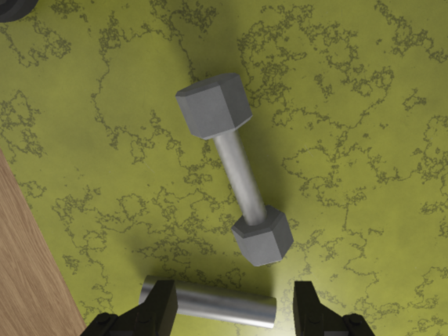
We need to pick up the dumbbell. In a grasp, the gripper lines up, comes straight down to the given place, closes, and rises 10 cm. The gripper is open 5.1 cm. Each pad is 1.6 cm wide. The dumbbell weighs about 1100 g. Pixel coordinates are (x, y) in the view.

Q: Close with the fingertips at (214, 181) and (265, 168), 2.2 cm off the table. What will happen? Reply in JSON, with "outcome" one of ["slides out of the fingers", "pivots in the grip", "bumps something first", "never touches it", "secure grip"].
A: {"outcome": "secure grip"}
